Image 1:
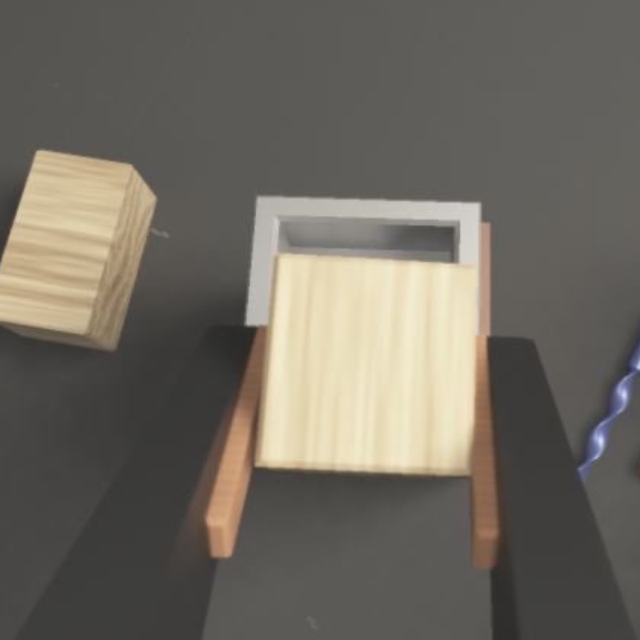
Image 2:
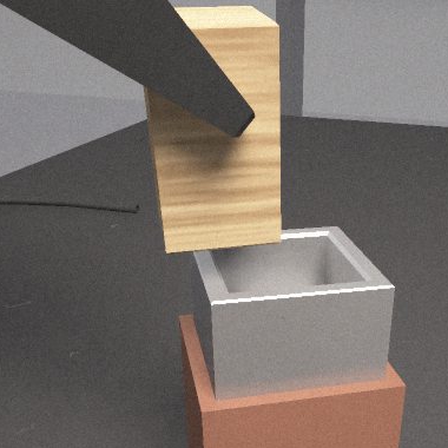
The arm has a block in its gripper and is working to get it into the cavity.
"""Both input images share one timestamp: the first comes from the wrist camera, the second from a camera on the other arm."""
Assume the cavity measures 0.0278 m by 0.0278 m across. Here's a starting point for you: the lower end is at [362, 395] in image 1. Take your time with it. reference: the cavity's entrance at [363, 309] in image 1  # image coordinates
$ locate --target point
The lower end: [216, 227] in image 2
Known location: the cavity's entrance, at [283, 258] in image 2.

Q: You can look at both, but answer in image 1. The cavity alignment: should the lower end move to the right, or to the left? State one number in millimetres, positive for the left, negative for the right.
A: 0.6
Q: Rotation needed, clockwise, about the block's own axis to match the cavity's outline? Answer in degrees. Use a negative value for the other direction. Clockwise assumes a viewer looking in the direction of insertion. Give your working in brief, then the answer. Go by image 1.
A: Across its lower end, its midline runs from [289, 391] to [434, 398]
Matched to the cavity, that would run from [289, 392] to [434, 397]
So it's rolled about 1° clockwise
Answer: -1
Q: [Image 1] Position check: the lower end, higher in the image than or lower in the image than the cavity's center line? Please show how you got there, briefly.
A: Lower end at [362, 395], cavity at [363, 309]
Gap along the axis ≈ 8.1 mm
Pushed straight in, it lands at [364, 402]
Its miss has a component of 93.1 px toward the bottom of the picture
Scale that way ≈ 6.66 px/mm
Offset = 93.1 / 6.66 = 14.0 mm
Answer: lower
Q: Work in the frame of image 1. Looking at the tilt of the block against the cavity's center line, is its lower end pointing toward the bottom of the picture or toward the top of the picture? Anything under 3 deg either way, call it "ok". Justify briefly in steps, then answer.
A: Lower end at [362, 395]
30 mm back along its center line: [368, 370]
If it were straight, that would be at [351, 360]
The difference has a component of 9.5 px toward the bottom of the picture
At about 9.17 px/mm, that's 9.5 / 9.17 = 1.0 mm
Its top leans asin(1.0 / 30) = 2° that way, so its lower end points toward the top of the picture
Answer: ok
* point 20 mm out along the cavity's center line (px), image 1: [356, 276]
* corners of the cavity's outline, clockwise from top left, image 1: [278, 219], [455, 225], [452, 404], [264, 398]
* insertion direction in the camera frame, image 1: [-0.02, 0.33, 0.94]
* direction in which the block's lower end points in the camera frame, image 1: [-0.08, 0.29, 0.95]
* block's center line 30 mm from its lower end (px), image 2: [205, 65]
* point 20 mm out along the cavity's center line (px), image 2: [284, 162]
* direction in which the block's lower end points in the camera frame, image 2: [0.00, 0.83, 0.56]
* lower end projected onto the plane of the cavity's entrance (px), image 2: [218, 265]
